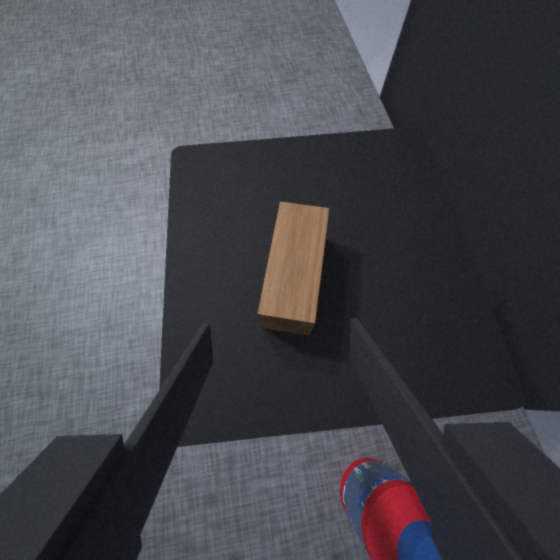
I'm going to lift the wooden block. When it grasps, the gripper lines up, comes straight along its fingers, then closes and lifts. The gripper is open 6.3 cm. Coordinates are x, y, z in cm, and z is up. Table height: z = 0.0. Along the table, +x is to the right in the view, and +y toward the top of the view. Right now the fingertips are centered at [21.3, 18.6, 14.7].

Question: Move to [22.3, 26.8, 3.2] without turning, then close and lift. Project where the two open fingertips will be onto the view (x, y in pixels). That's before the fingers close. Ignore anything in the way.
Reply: [258, 274] and [325, 272]

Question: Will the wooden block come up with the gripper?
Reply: Yes

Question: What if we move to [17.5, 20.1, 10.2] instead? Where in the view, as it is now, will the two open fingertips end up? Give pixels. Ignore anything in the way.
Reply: [169, 330] and [271, 327]

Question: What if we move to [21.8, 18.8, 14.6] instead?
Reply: [225, 338] and [360, 334]
